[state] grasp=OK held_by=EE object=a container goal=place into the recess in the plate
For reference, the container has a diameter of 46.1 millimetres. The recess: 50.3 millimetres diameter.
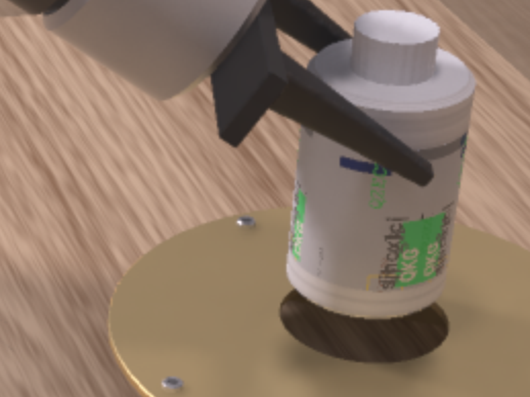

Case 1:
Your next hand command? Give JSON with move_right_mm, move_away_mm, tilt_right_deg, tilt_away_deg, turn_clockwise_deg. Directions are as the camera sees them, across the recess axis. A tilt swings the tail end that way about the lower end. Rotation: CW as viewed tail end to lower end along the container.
{"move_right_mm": 1.2, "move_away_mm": 0.2, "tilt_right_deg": 0, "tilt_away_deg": 0, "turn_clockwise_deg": 0}
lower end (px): (364, 280)
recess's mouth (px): (364, 317)
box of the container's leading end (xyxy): [293, 245, 437, 318]
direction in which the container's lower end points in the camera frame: [-0.04, 0.82, 0.57]
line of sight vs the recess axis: 59.6°
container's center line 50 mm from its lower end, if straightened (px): (384, 124)
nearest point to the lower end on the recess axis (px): (368, 281)
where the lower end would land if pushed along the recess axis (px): (360, 317)
